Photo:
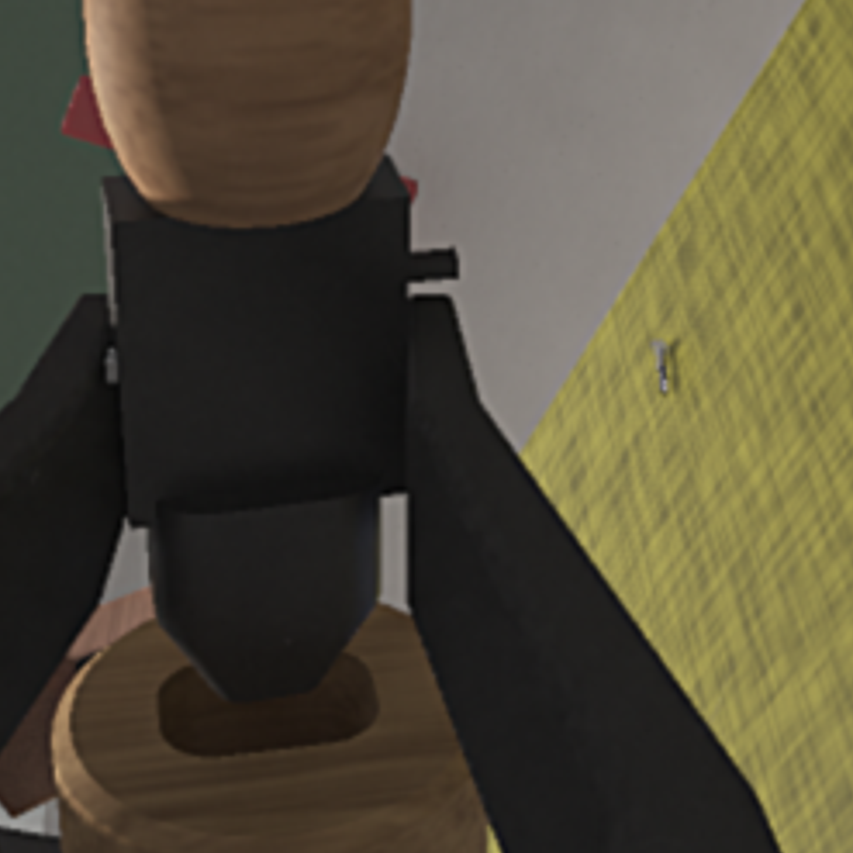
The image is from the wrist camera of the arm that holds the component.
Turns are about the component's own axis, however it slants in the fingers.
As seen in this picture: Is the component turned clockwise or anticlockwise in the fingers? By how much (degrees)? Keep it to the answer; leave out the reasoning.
Anticlockwise, 13.4°
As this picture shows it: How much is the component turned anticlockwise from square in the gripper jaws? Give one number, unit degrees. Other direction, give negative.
+13.4
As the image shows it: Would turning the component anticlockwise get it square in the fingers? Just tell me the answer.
No
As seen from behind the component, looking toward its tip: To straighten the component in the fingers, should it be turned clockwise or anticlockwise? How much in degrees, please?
Clockwise, 13.4°
